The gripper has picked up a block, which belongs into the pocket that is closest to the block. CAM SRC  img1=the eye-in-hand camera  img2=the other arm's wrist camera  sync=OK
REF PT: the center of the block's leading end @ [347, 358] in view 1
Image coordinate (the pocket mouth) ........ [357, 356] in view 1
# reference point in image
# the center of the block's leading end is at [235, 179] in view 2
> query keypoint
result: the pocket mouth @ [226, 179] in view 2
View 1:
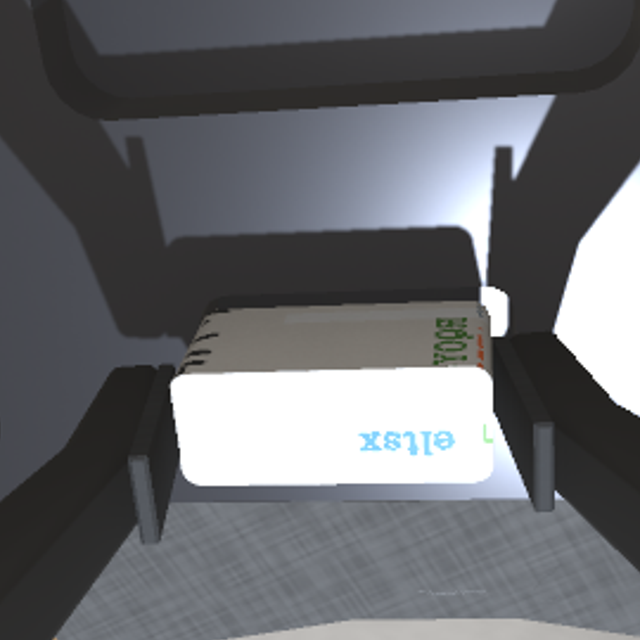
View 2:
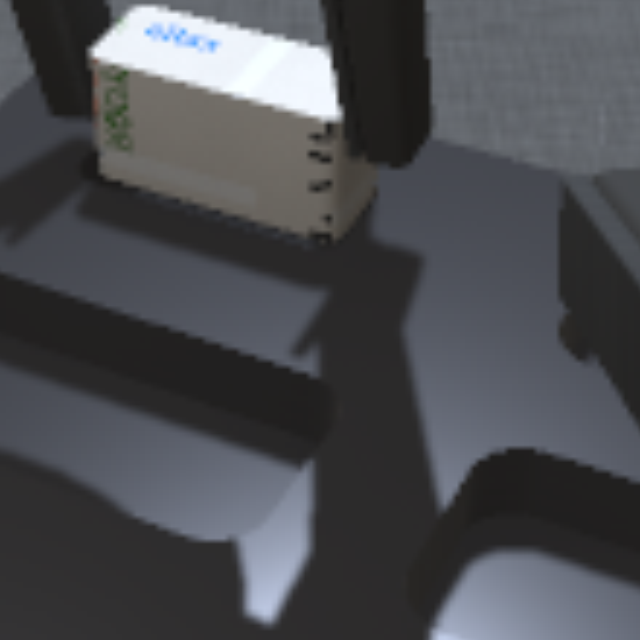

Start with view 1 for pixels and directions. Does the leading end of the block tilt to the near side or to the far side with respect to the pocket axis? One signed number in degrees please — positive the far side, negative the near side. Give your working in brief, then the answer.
If it were straight, the block would be seen about 27° from end-on
It's seen about 26° from end-on
Its rear end leans 27 - 26 = 1° to the near side, so its leading end points to the far side
So: 1
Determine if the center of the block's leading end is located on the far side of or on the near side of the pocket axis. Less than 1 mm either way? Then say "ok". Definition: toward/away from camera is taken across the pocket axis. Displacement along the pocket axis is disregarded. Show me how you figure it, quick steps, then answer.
View 1: leading end at [347, 358], pocket at [357, 356]
View 2: leading end at [235, 179], pocket at [226, 179]
Let g be the gap along the axis, d the offset away from view 1's camera, and s the offset to the right in view 1
s ≈ -1.6 mm
In view 1 it looks 0.6 mm out along the axis: 0.46 g + 0.89 d + 0.01 s = 0.6
In view 2 it looks 0.0 mm out along the axis: 0.82 g + 0.42 d + 0.38 s = 0.0
Solving: g = 0.5 mm, d = 0.4 mm
So: ok
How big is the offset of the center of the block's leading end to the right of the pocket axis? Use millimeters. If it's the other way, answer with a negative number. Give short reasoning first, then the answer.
Leading end at [347, 358], pocket at [357, 356]
Gap along the axis ≈ 0.5 mm
Pushed straight in, it lands at [347, 357]
Its miss has a component of 9.9 px left
Scale that way ≈ 6.37 px/mm
Offset = 9.9 / 6.37 = 1.6 mm
So: -1.6
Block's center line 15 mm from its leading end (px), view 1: [337, 402]
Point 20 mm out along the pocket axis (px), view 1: [345, 419]
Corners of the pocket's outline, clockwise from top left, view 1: [196, 296], [514, 285], [515, 414], [215, 420]
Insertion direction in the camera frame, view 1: [0.12, -0.50, 0.86]
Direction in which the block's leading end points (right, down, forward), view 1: [0.12, -0.47, 0.87]
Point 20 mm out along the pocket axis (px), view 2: [227, 75]
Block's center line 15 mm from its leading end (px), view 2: [234, 103]
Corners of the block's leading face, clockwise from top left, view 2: [144, 118], [382, 184], [335, 245], [92, 173]
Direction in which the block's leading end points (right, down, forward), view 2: [0.05, 0.76, 0.65]
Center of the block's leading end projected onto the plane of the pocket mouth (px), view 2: [235, 181]
